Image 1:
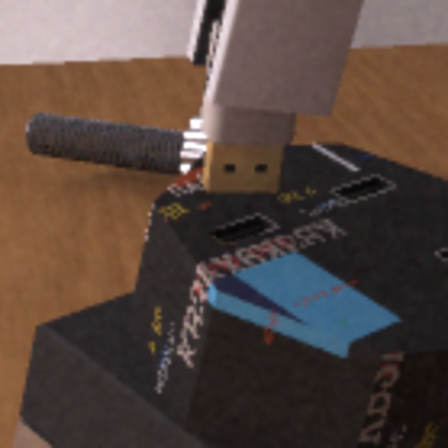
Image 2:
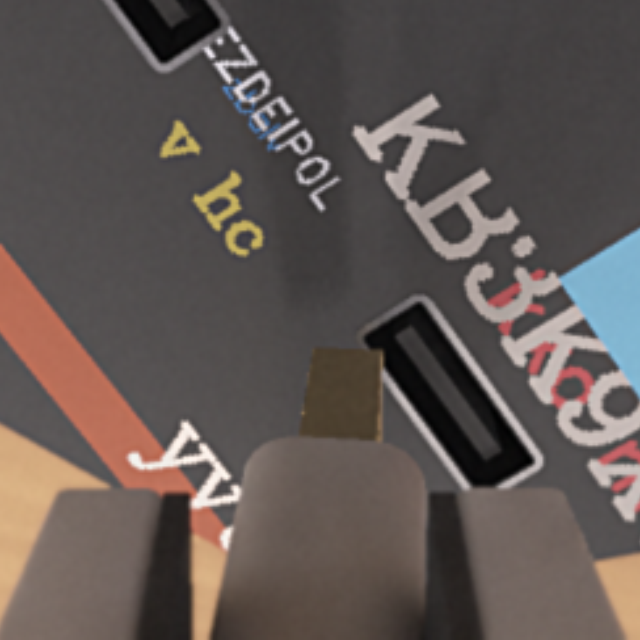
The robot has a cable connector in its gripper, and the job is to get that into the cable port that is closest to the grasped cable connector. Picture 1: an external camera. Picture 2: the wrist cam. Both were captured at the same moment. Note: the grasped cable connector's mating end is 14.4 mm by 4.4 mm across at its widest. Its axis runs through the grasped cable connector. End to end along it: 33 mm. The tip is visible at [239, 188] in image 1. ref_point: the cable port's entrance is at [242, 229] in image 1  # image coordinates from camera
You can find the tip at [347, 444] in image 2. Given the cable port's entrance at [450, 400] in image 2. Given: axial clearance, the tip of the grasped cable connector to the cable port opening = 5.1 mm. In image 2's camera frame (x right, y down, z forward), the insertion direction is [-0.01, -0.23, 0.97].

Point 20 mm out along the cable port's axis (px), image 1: [264, 139]
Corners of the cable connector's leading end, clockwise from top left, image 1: [201, 183], [272, 184], [277, 193], [206, 192]
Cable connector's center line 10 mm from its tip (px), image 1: [245, 141]
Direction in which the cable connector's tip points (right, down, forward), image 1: [-0.11, 0.93, 0.34]
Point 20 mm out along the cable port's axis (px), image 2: [494, 601]
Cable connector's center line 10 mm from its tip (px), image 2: [335, 553]
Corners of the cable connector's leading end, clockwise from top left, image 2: [312, 344], [382, 348], [379, 539], [313, 535]
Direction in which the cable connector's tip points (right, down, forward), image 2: [0.09, -0.29, 0.95]
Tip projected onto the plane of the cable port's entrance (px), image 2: [344, 402]
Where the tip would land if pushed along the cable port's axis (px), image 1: [234, 210]
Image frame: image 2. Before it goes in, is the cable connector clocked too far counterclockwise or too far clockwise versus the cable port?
clockwise
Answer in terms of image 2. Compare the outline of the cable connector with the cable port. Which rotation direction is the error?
Clockwise
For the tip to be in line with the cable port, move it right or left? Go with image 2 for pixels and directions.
Right
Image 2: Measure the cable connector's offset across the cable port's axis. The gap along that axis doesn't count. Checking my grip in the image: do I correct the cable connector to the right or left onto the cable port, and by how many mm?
Right, 7 mm
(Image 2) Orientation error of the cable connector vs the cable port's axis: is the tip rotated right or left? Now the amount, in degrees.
6° right
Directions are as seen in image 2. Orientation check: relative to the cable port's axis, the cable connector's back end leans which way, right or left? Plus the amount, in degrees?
6° left
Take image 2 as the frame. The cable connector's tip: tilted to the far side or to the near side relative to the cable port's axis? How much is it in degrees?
3° to the near side
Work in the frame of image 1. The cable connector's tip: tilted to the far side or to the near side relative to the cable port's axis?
Near side
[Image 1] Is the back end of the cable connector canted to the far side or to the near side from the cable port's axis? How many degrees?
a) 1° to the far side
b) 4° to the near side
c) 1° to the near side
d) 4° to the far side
d
